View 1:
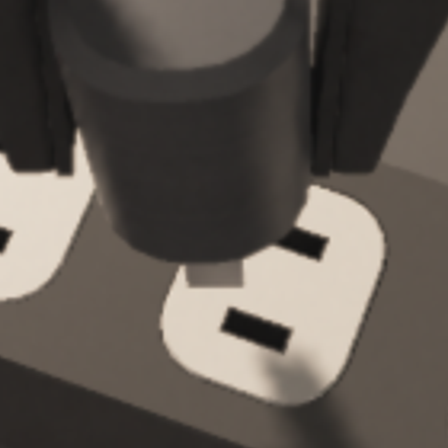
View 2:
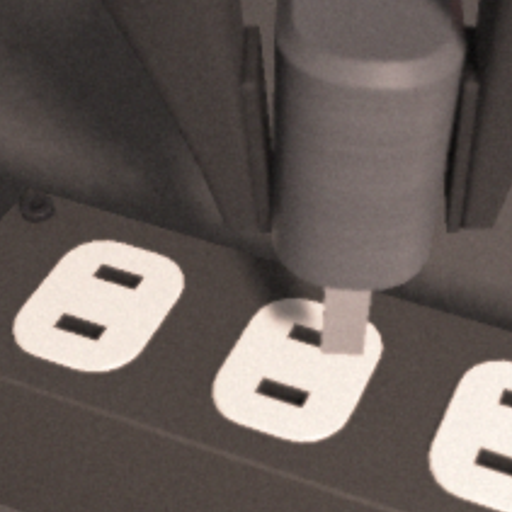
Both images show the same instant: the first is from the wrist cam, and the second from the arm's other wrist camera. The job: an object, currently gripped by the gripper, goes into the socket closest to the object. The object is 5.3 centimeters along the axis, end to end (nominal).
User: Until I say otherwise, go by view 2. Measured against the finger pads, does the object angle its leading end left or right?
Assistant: Left
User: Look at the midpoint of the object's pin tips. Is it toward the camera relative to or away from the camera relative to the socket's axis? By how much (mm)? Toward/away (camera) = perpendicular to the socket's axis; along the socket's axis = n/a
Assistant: Toward, 1.6 mm
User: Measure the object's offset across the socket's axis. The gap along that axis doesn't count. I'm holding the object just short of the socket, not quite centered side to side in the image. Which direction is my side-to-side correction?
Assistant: Leftward.
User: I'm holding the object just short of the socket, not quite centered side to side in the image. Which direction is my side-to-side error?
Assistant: Rightward.
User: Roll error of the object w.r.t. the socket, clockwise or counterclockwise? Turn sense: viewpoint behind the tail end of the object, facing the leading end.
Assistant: Counterclockwise
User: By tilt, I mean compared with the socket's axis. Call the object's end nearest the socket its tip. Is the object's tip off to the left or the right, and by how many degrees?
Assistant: The left, 3°
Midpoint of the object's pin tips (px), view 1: (216, 231)
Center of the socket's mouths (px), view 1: (275, 284)
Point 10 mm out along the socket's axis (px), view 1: (277, 249)
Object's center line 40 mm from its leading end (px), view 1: (188, 35)
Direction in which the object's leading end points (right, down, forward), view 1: [0.08, 0.28, 0.96]
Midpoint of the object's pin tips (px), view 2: (342, 320)
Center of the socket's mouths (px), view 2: (298, 364)
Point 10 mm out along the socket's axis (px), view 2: (297, 321)
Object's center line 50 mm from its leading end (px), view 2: (369, 21)
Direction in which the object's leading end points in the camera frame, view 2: [-0.08, 0.58, 0.81]
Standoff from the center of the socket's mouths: 11.9 mm
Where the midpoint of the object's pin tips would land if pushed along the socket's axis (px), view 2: (341, 371)
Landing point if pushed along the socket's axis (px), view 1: (217, 273)
